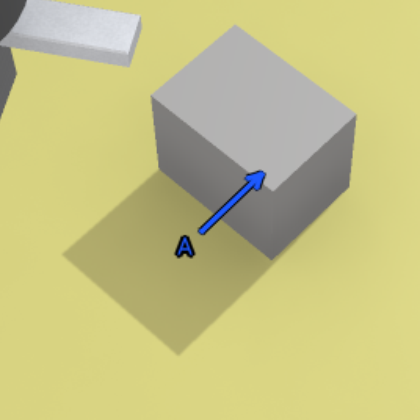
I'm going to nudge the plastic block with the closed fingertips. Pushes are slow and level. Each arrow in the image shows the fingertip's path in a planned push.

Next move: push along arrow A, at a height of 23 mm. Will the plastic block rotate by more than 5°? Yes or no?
Yes
